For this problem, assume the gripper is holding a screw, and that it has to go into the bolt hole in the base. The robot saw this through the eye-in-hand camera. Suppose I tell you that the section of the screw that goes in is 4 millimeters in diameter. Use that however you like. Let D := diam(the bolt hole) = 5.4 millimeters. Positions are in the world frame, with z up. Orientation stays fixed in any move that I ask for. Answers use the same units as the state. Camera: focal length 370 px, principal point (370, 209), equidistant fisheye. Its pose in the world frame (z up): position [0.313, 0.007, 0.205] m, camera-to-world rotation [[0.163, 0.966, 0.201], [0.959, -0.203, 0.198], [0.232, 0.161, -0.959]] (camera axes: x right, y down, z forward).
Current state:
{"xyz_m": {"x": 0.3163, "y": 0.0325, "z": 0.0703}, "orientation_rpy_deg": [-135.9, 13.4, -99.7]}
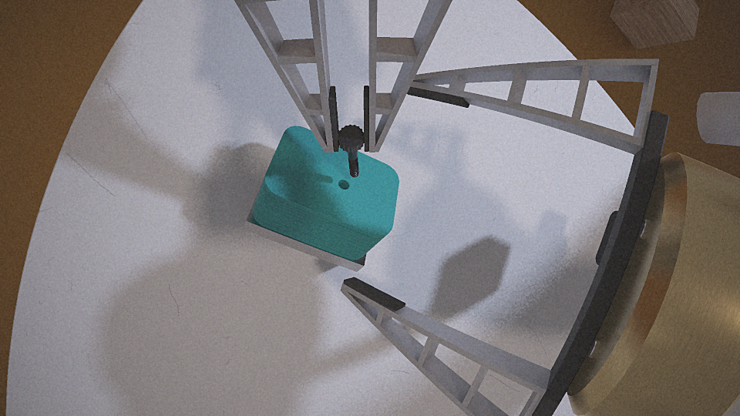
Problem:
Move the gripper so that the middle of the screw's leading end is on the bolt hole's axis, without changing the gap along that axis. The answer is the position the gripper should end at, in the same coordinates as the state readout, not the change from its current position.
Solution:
{"x": 0.3150, "y": 0.0327, "z": 0.0693}
